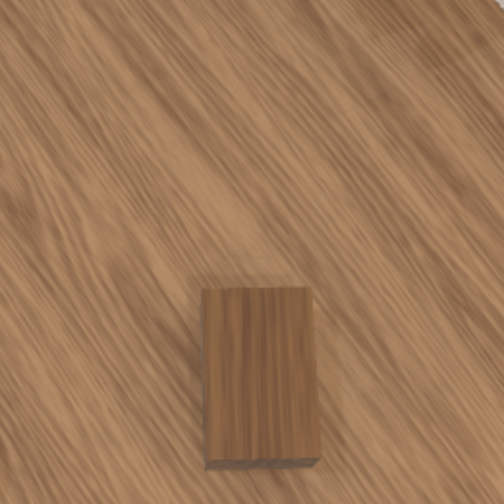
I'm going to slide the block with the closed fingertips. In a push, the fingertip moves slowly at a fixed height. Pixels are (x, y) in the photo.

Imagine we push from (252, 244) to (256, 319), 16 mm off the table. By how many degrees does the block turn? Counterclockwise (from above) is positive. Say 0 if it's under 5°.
0
